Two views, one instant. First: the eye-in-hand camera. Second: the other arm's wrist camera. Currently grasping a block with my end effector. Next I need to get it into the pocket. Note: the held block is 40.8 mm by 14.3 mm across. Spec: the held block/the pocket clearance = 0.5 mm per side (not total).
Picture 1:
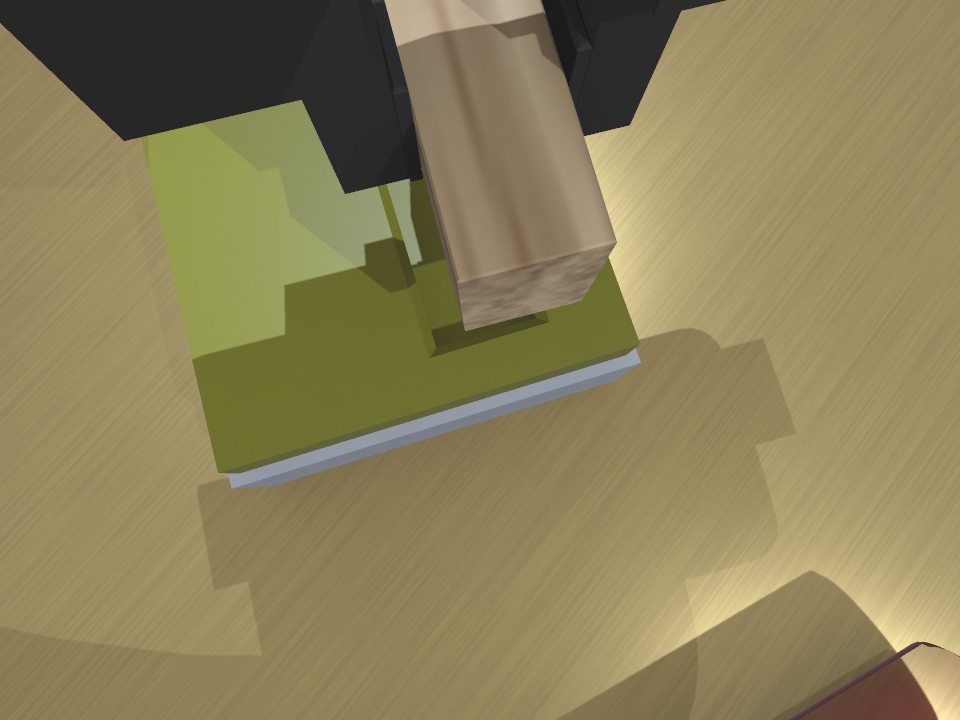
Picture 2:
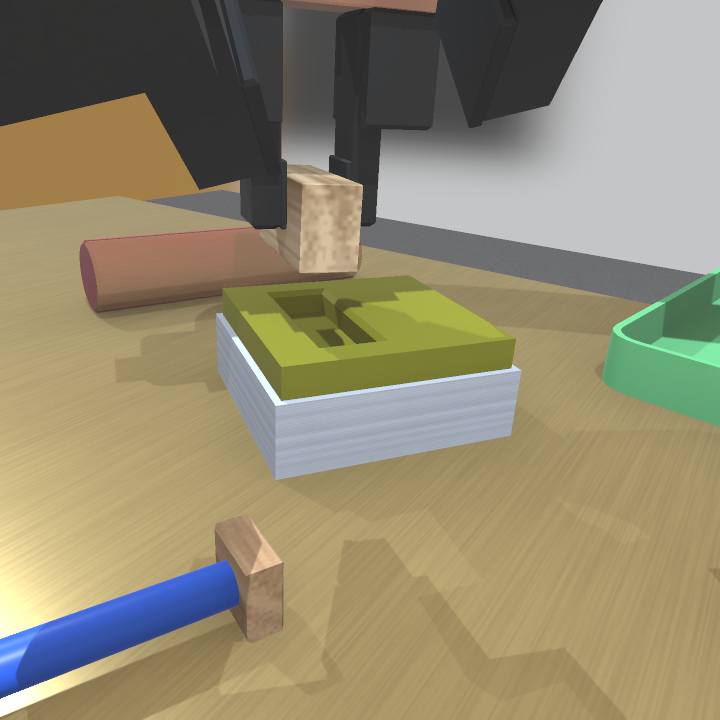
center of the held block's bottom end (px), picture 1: [479, 160]
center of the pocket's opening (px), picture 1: [445, 200]
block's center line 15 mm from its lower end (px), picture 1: [477, 88]
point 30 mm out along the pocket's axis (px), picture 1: [431, 71]
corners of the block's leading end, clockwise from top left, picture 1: [385, 31], [492, 4], [581, 301], [465, 331]
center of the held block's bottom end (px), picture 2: [304, 253]
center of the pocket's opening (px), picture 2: [321, 314]
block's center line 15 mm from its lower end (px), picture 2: [306, 194]
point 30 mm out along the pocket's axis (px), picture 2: [325, 200]
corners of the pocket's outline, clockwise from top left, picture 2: [272, 293], [321, 289], [380, 339], [322, 345]
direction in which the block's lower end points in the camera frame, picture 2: [-0.07, 0.93, 0.37]
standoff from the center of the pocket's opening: 16.0 mm
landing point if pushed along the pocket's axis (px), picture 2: [303, 311]
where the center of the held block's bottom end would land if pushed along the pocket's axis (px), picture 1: [478, 214]
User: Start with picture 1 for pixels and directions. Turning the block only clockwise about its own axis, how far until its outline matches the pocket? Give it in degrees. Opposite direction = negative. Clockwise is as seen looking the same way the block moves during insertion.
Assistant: -2
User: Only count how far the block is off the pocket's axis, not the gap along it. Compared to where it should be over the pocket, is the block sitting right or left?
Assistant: right
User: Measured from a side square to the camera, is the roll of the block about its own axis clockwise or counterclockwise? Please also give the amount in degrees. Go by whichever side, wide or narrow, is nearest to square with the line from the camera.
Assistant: 14° counterclockwise
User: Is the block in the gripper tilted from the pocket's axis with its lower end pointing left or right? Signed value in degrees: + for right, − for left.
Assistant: 1
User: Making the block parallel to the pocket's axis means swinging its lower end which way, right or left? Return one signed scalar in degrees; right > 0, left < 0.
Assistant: -1
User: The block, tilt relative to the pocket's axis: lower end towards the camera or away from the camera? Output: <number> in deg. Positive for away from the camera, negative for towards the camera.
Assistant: 1
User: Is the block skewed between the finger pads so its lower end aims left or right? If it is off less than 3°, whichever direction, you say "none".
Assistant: none
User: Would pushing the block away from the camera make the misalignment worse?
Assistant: No
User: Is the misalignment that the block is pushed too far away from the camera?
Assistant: No
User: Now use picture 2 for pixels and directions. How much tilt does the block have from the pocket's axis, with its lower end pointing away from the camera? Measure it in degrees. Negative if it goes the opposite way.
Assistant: -1
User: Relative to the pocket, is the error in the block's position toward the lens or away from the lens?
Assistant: Away from the lens
